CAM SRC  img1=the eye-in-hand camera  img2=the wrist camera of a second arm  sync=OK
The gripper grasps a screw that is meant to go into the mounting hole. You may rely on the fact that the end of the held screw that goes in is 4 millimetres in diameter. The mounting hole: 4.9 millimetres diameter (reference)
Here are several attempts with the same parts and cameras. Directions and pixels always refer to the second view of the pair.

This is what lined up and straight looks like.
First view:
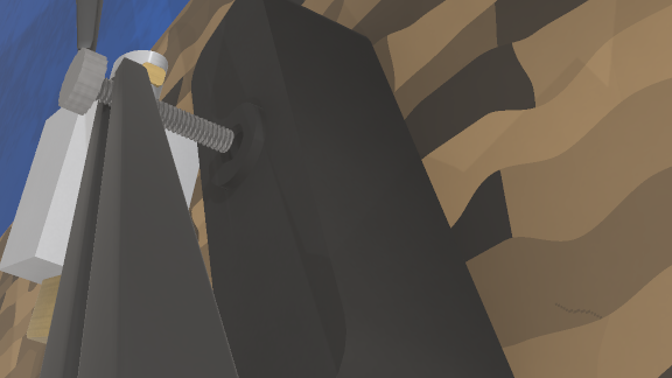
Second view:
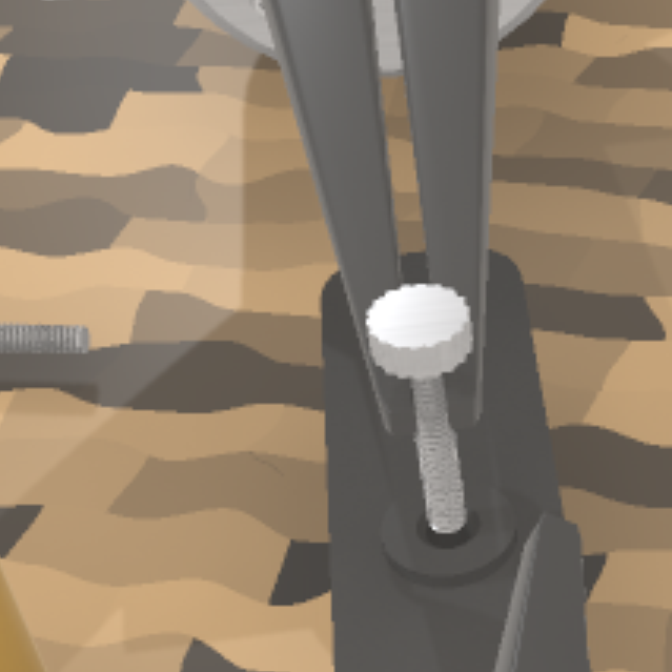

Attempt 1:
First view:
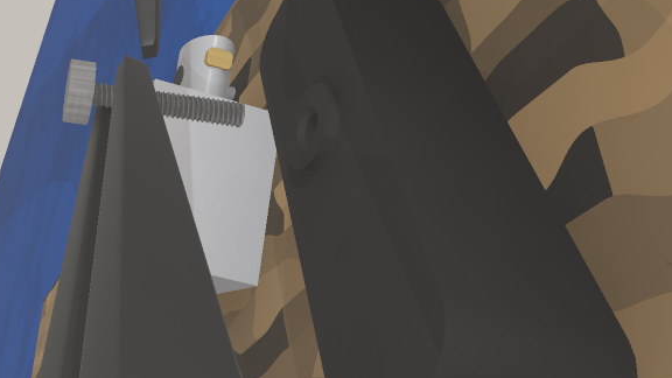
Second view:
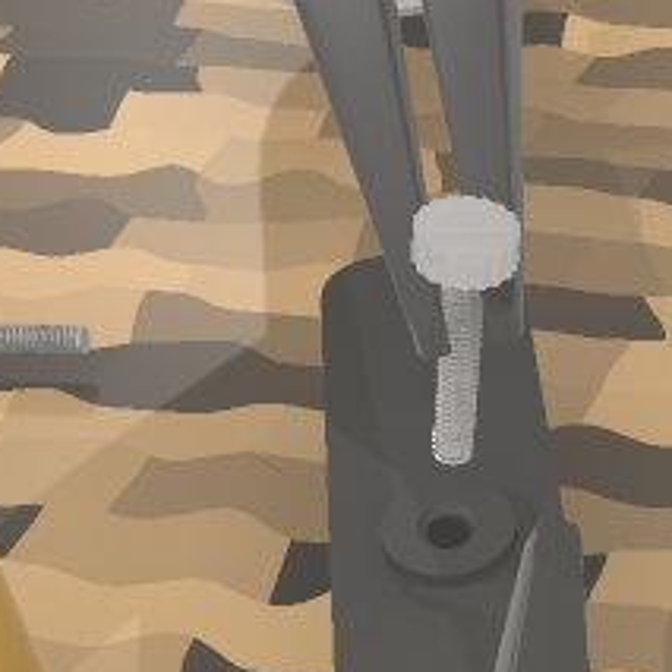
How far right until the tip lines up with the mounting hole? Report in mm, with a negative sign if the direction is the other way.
-1
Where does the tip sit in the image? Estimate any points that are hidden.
x=452, y=452
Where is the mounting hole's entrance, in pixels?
x=448, y=525
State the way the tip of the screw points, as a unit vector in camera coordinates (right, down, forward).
[-0.12, 0.72, 0.68]
